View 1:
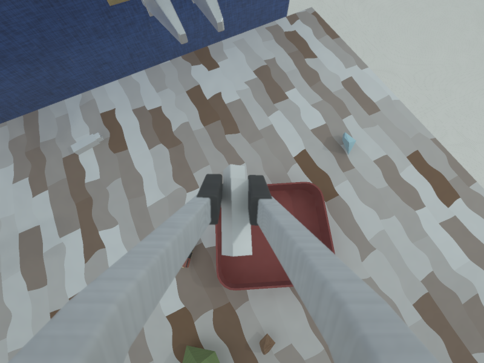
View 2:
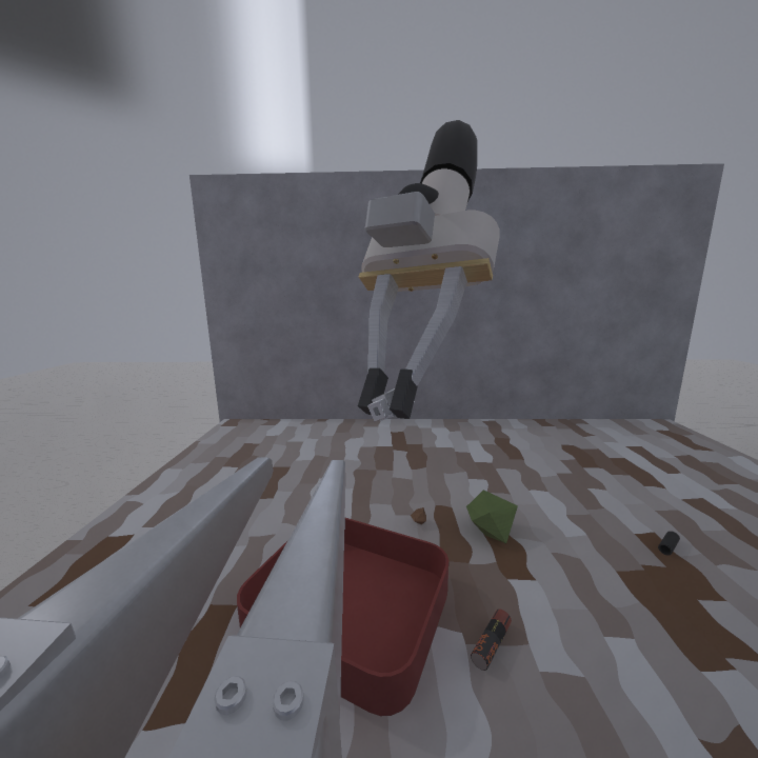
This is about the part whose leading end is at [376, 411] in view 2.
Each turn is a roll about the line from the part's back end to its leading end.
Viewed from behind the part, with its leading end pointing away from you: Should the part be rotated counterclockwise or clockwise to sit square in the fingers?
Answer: Counterclockwise

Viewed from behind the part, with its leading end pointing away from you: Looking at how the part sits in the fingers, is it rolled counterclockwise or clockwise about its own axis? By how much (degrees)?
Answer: Clockwise, 23°
